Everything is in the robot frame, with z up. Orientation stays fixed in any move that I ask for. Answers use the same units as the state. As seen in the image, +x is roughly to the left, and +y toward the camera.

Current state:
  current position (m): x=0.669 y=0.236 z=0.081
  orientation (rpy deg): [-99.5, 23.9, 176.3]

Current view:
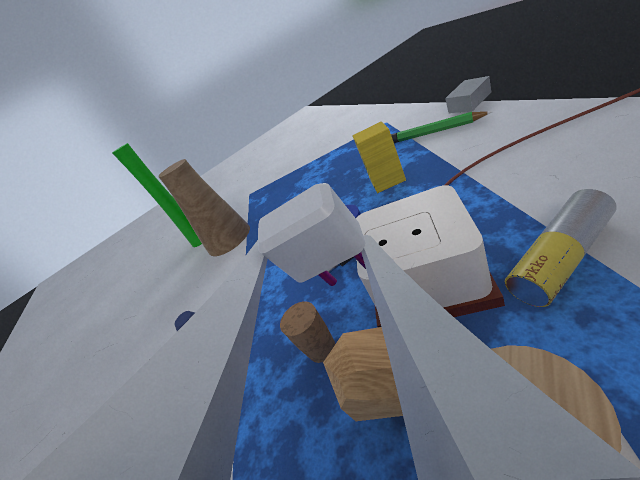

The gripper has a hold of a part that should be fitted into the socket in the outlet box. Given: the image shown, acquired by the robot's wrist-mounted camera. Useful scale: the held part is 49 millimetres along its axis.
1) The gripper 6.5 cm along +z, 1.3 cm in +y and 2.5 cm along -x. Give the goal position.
x=0.644 y=0.249 z=0.146

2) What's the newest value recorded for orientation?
[-99.5, 23.9, 176.3]

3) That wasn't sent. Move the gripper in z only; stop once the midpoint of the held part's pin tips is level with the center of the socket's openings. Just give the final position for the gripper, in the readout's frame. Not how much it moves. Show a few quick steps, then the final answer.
Now at x=0.669 y=0.236 z=0.081
Move by x=0.000 y=0.000 z=-0.013
x: 0.669 + 0.000 = 0.669
y: 0.236 + 0.000 = 0.236
z: 0.081 - 0.013 = 0.068
Answer: x=0.669 y=0.236 z=0.068
